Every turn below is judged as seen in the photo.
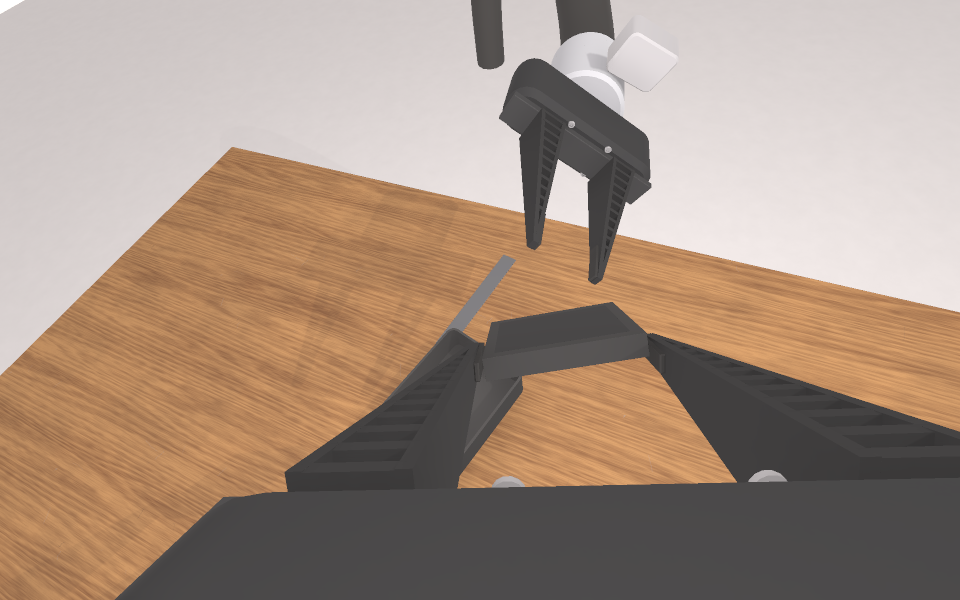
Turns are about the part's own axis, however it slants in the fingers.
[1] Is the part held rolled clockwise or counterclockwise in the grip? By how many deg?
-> 6 degrees counterclockwise

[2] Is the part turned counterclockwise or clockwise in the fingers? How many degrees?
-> 6 degrees counterclockwise

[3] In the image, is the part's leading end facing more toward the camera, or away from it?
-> Away
